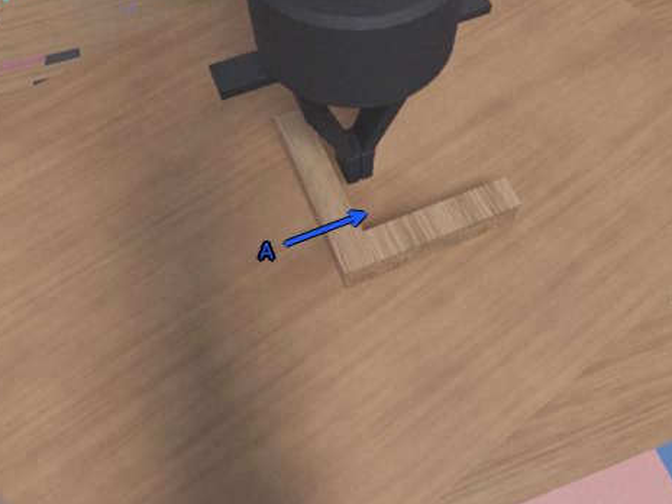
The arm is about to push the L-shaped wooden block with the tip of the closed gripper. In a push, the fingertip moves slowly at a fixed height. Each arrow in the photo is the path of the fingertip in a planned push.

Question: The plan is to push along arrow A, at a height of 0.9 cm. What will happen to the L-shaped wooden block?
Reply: It slides along with almost no turn.
